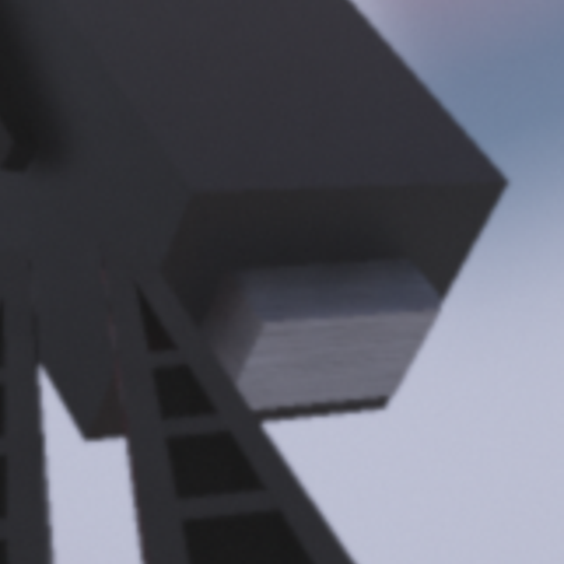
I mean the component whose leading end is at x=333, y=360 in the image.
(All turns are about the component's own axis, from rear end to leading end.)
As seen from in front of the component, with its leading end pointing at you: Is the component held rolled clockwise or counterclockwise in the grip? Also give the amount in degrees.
8 degrees counterclockwise
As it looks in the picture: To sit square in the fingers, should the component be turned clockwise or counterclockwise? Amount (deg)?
8 degrees clockwise
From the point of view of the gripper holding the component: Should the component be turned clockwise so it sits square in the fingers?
No
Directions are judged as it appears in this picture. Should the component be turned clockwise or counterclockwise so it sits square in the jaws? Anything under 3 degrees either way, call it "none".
Clockwise
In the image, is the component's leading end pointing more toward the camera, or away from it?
Toward
